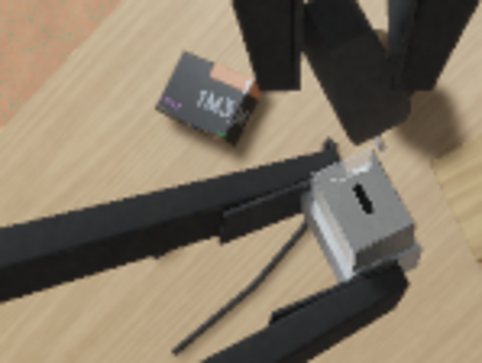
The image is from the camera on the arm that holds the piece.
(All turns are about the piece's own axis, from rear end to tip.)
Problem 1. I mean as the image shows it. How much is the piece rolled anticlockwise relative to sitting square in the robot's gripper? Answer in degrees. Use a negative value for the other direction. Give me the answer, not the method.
24
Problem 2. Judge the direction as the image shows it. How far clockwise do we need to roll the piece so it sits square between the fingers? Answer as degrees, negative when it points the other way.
24
